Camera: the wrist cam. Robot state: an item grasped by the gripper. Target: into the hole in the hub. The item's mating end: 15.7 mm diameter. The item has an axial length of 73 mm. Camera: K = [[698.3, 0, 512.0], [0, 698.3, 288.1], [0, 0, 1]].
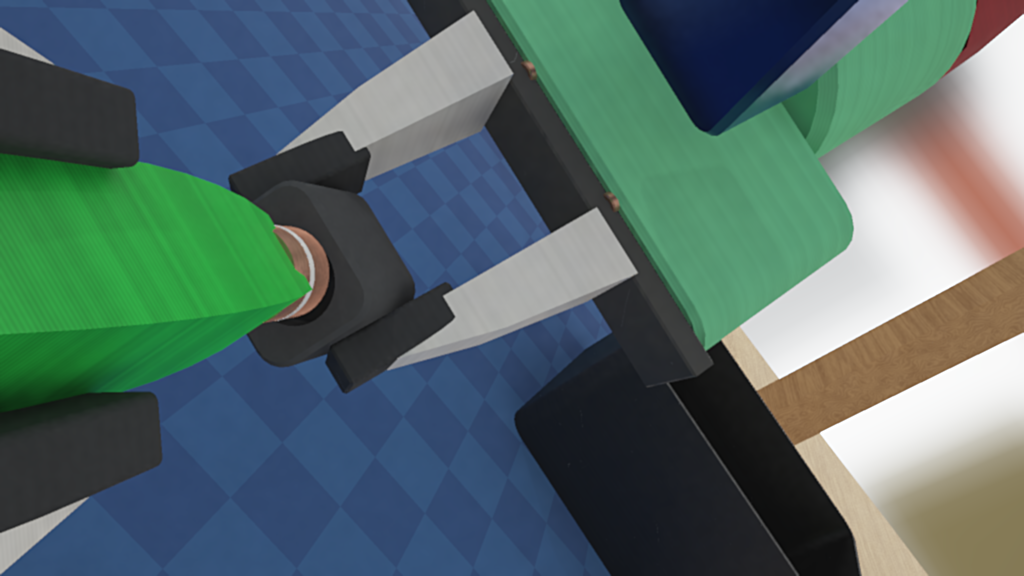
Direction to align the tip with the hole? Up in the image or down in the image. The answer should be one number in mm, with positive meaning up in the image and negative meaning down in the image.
-1.7

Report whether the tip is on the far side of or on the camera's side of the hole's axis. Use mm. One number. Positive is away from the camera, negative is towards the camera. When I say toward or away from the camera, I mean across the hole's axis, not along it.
-0.7

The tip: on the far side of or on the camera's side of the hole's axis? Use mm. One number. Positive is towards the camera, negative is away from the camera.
+0.7

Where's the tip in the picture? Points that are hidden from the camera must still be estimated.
(288, 271)

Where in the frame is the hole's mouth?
(292, 281)

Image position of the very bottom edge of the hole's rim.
(296, 326)

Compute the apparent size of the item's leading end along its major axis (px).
86 px

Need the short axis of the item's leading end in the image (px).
79 px

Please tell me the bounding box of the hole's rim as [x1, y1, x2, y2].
[251, 236, 334, 325]

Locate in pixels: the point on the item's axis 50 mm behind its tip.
(47, 285)

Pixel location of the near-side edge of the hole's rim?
(334, 278)

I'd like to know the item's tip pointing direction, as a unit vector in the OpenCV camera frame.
[0.18, -0.05, 0.98]

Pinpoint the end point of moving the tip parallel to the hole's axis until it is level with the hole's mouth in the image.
(295, 271)
